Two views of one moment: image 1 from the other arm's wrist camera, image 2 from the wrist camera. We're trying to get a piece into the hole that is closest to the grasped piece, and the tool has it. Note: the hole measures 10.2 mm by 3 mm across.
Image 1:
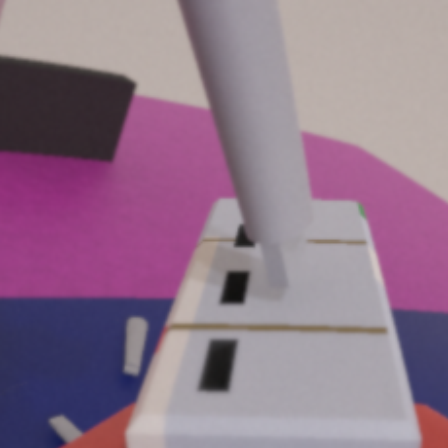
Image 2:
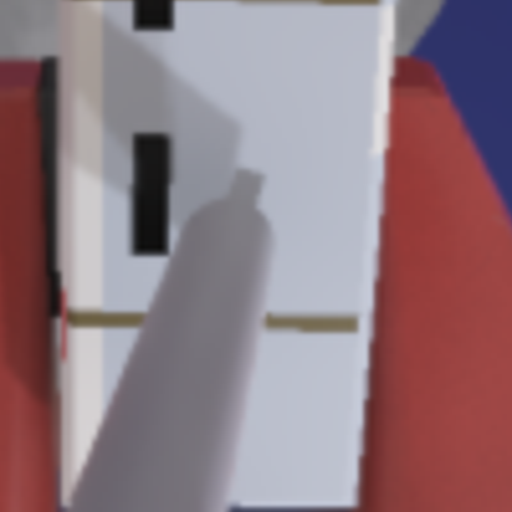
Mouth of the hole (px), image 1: [235, 286]
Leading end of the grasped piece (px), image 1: [290, 266]
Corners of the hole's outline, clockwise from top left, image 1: [227, 270], [250, 270], [244, 304], [218, 304]
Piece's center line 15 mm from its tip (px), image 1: [263, 146]
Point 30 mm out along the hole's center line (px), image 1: [230, 29]
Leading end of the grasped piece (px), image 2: [236, 219]
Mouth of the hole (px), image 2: [150, 195]
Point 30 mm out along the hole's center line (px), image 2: [159, 368]
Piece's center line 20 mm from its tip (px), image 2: [193, 360]
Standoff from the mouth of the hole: 2.9 mm
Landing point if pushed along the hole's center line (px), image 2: [233, 205]
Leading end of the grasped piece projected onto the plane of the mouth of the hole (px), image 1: [289, 289]

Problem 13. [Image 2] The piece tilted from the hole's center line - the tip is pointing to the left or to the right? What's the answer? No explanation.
Right

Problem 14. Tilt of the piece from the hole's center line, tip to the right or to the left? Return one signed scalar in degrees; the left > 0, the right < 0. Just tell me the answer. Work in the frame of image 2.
-12.1

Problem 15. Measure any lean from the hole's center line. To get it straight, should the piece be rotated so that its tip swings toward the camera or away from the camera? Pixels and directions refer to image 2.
Away from the camera

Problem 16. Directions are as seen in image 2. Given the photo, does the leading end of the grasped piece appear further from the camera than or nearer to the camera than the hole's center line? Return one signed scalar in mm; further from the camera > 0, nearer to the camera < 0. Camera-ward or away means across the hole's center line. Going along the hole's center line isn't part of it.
1.5

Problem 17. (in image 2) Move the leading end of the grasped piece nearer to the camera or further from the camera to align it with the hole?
Nearer

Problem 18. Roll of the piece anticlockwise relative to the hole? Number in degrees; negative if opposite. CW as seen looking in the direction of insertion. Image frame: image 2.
-13.2

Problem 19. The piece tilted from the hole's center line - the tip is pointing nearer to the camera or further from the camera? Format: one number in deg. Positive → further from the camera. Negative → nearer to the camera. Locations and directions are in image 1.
6.7

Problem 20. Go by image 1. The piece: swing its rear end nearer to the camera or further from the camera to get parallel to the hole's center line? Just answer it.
Further
